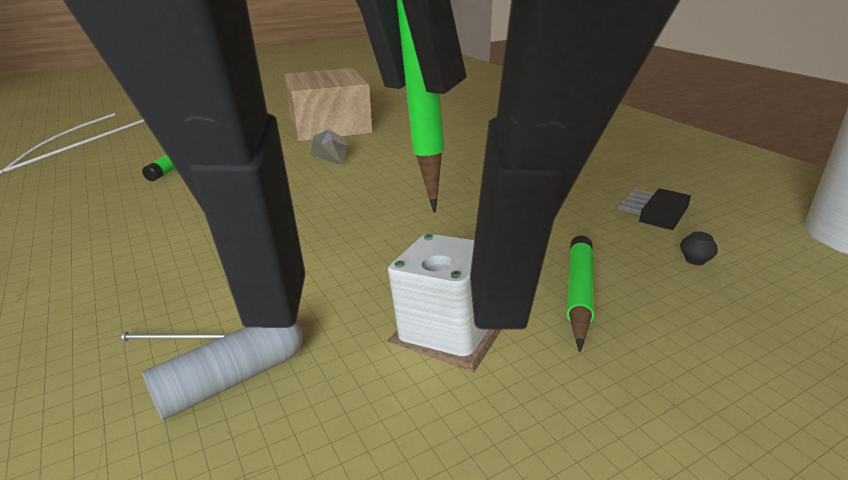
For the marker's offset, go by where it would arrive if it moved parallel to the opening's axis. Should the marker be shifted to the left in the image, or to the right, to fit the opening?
It should be shifted to the left.
